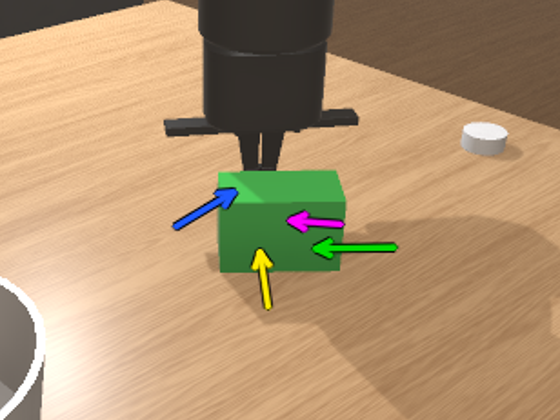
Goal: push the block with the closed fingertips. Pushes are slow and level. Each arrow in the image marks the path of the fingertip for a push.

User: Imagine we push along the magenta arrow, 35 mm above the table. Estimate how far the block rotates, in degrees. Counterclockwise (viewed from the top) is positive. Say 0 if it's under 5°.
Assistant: 0
